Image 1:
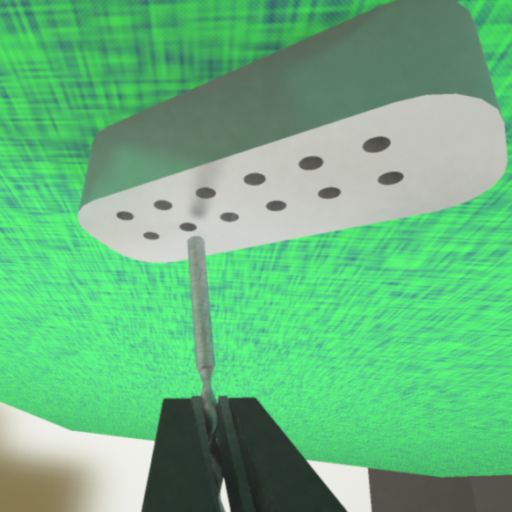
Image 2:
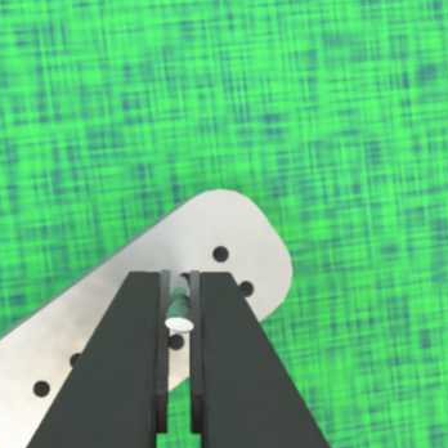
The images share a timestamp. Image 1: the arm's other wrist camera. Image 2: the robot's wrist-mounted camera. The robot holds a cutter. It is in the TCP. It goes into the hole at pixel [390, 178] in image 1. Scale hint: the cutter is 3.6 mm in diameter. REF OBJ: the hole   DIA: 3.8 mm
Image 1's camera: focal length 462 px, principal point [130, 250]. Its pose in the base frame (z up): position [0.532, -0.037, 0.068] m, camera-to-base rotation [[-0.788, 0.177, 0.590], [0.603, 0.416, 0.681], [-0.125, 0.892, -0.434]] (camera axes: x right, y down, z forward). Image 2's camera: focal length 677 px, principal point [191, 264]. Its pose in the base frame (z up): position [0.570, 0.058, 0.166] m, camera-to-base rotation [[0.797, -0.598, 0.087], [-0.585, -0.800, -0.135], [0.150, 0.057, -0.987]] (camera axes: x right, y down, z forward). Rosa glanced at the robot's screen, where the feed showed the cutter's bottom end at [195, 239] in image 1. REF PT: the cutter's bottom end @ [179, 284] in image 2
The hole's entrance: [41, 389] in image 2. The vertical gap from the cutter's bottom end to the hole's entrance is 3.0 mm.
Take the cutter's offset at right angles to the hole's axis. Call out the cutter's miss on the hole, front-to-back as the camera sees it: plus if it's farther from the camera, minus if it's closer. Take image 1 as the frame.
+14 mm

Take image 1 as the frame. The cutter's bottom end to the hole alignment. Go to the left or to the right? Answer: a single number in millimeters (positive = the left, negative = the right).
-34

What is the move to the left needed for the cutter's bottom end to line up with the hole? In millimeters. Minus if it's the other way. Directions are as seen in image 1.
-34

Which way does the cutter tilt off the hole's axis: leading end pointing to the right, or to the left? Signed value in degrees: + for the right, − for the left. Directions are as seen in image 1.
-7.3

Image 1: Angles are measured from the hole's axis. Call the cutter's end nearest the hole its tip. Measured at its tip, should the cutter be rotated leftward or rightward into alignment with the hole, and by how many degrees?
Rightward, 7.3°
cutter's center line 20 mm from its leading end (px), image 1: [202, 332]
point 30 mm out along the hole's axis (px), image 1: [416, 360]
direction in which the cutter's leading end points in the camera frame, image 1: [-0.01, -0.90, 0.44]
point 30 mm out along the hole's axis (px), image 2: [29, 430]
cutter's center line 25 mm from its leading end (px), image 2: [179, 296]
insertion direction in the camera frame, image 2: [-0.15, -0.06, 0.99]
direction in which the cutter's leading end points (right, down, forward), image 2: [-0.02, -0.06, 1.00]
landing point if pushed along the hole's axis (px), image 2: [177, 283]
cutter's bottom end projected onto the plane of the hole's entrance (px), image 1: [196, 226]

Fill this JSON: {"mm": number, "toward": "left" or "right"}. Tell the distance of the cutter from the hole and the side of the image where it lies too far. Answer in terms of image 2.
{"mm": 29, "toward": "right"}
